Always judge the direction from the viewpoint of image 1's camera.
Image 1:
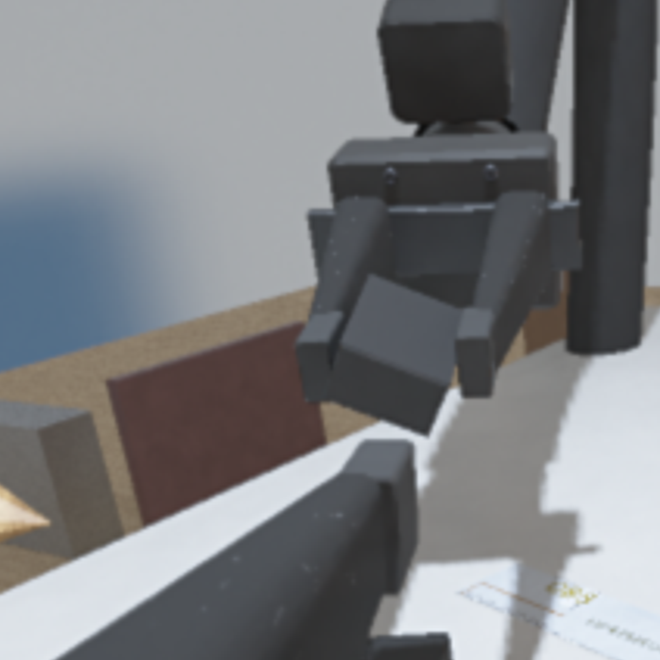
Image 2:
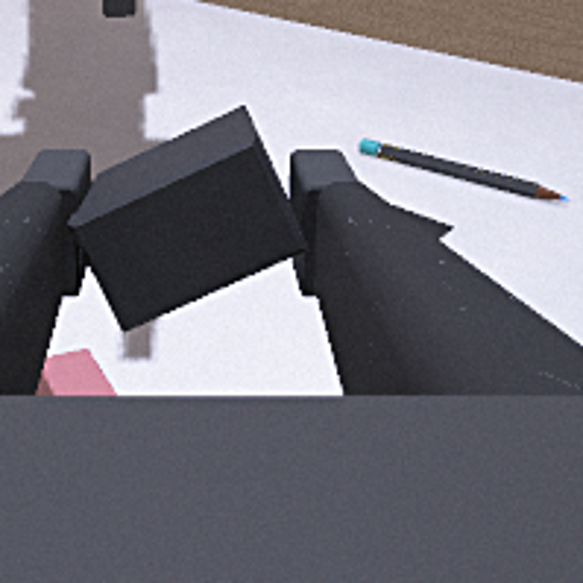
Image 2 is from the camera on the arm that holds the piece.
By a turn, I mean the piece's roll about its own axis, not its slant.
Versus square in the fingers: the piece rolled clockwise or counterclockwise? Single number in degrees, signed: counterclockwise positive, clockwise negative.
-25
